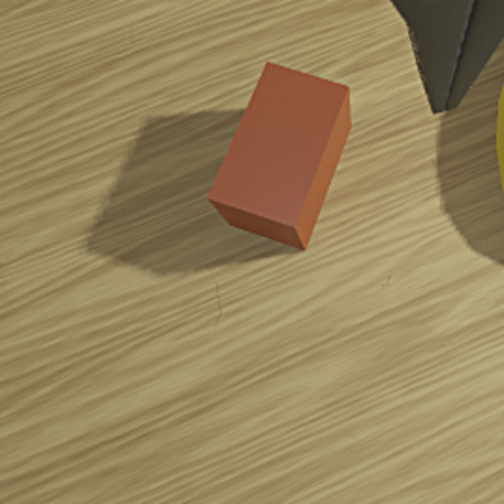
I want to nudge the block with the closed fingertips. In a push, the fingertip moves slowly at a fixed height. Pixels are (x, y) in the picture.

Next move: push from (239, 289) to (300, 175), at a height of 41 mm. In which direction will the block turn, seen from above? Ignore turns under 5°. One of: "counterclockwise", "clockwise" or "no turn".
counterclockwise
